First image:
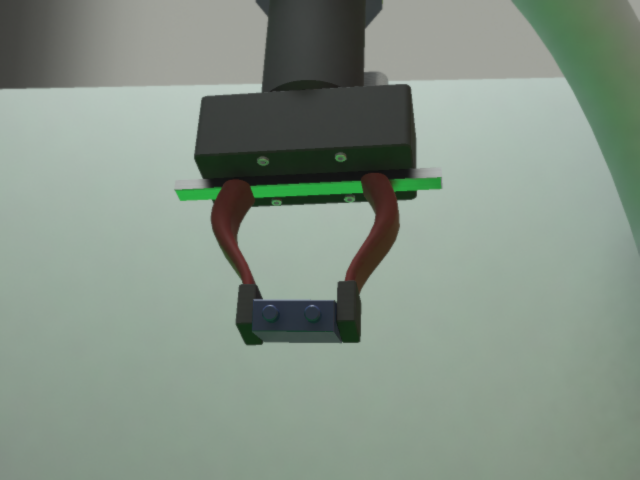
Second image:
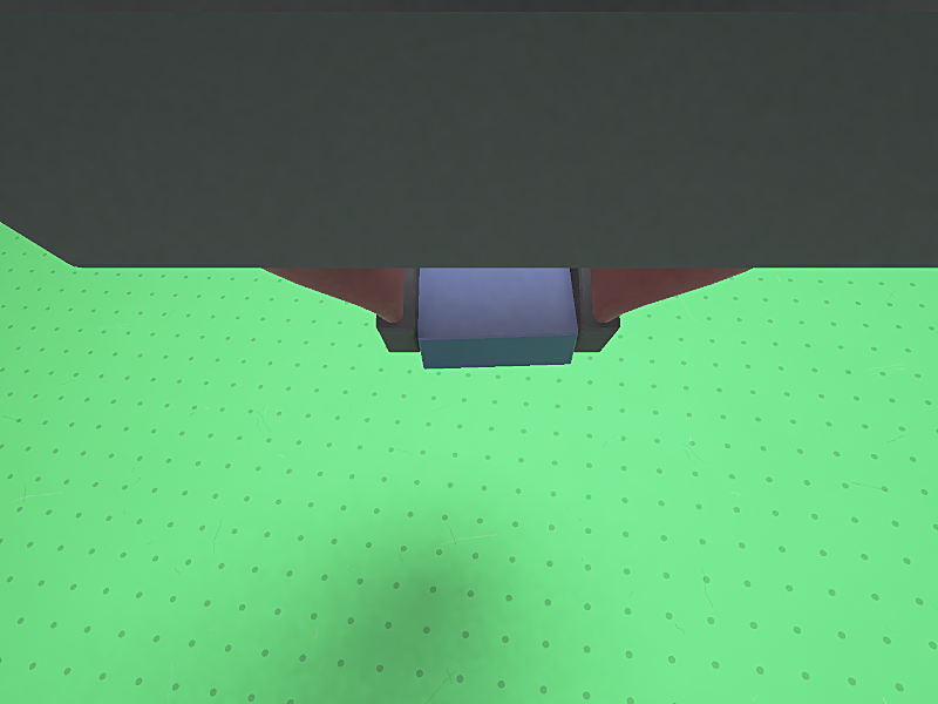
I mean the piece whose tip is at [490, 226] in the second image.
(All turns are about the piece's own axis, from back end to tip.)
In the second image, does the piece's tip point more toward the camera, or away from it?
away
